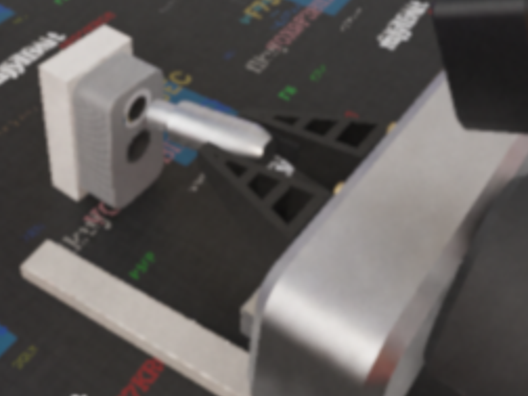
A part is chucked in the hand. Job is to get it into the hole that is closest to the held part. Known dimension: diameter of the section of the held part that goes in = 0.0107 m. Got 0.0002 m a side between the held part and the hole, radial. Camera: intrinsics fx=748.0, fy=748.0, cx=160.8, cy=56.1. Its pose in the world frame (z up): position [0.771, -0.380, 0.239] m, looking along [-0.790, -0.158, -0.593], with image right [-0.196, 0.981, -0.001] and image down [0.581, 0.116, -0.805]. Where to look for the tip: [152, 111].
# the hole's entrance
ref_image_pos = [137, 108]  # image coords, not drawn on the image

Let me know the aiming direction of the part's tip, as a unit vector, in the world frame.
[-0.46, -0.87, -0.17]
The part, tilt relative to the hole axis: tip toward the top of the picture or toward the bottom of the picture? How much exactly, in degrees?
7° down
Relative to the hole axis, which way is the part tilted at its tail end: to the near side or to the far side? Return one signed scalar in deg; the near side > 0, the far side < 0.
7
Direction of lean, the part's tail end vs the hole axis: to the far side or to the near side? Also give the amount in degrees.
7° to the near side
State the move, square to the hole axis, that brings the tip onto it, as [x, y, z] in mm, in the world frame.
[1.1, -0.6, -1.0]
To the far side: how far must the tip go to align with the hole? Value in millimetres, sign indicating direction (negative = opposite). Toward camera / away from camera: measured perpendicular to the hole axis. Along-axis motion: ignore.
0
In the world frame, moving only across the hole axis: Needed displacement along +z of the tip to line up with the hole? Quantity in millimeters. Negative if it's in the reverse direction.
-1
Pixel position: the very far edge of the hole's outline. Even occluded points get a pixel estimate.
[143, 111]
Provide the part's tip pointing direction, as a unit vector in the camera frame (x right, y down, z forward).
[-0.77, -0.23, 0.60]
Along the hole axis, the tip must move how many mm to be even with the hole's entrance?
7 mm
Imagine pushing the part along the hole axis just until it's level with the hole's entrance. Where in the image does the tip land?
[139, 104]
